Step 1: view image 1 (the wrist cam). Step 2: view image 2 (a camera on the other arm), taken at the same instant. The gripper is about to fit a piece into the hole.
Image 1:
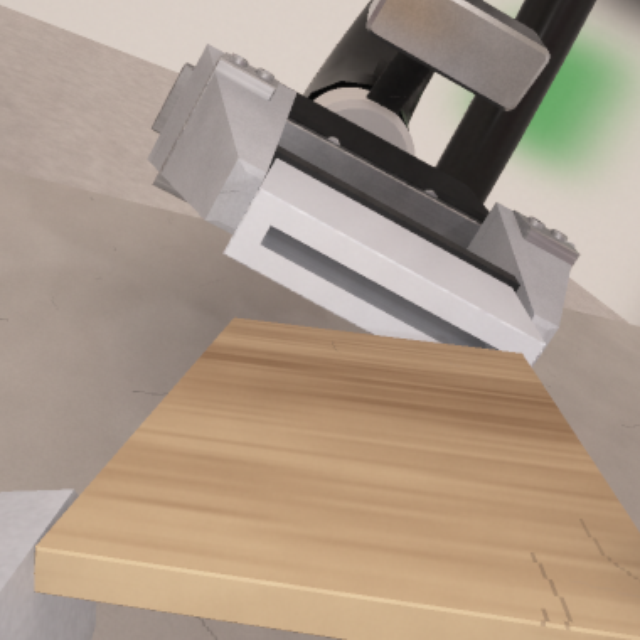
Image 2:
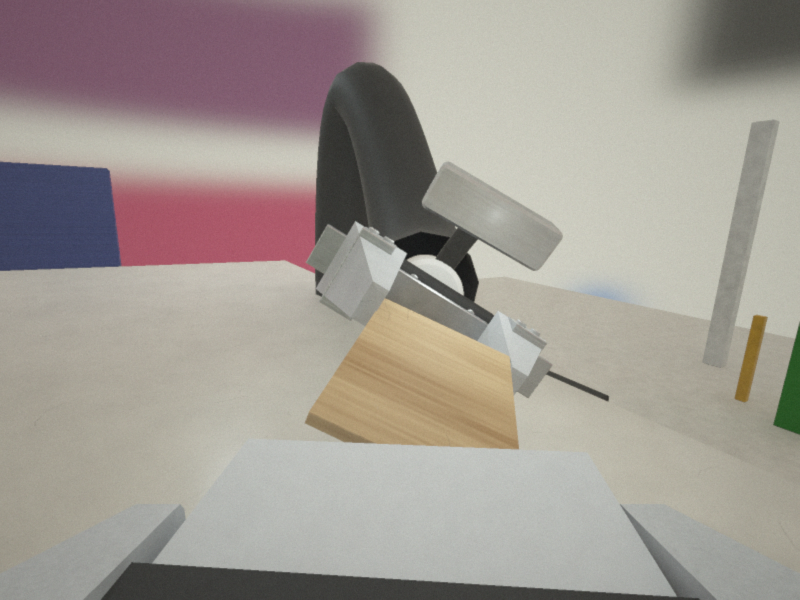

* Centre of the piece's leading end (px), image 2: [413, 468]
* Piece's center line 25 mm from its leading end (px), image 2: [428, 404]
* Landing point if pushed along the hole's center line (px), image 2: [411, 500]
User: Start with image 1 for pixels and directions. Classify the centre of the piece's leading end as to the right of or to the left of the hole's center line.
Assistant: Left
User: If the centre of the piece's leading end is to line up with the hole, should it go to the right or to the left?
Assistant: Right
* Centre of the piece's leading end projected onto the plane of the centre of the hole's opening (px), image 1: [373, 321]
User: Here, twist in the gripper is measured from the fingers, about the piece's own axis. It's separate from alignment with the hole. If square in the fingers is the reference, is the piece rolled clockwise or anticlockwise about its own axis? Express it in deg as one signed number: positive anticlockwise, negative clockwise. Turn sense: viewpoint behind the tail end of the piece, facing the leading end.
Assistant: -8
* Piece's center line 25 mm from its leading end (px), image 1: [372, 392]
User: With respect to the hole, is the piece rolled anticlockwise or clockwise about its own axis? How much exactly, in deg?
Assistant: 24 degrees anticlockwise
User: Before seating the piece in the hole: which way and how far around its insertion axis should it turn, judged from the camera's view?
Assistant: clockwise 24°
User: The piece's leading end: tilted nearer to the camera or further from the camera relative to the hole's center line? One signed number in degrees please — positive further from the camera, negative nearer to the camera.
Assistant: 10
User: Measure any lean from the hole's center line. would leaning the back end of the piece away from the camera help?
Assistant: yes
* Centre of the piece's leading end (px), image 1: [375, 344]
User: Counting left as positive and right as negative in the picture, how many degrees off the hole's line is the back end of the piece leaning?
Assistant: 2°
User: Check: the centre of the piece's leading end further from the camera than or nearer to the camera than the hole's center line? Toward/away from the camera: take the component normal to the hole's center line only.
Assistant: Further
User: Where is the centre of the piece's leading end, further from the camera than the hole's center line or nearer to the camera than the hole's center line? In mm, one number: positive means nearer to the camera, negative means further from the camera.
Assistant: -4.3
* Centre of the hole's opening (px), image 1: [385, 300]
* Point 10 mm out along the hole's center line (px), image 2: [414, 449]
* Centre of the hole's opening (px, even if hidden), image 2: [412, 478]
